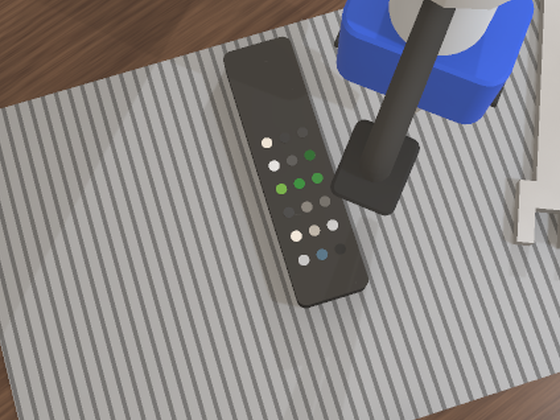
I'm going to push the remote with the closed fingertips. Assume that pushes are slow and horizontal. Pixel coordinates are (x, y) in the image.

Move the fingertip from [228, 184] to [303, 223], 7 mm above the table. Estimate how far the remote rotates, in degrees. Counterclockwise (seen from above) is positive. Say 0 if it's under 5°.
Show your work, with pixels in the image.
In the image, it goes mostly right.
The center of mass is at [293, 170].
The push's line passes below the center of mass.
Pushing right, below the center of mass, turns it counterclockwise.
Answer: 17
